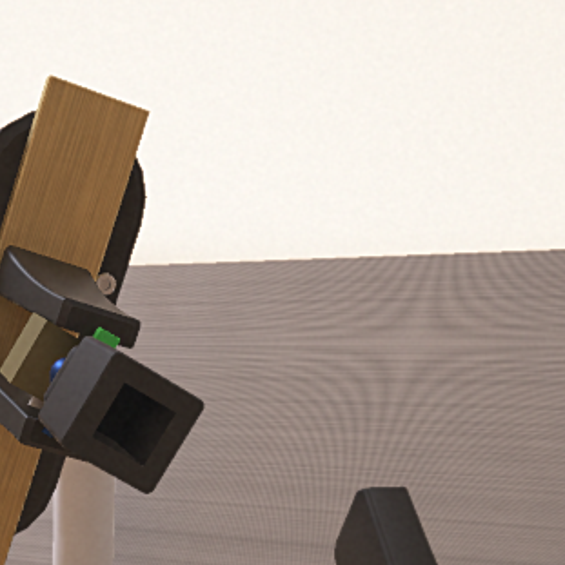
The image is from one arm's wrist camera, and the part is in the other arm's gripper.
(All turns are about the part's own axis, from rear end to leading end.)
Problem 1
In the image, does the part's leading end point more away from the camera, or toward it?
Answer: Toward
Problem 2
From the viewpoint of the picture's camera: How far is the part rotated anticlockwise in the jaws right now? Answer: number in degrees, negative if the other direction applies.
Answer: -13
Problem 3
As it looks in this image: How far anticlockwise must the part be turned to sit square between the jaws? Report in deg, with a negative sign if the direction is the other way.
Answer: 13
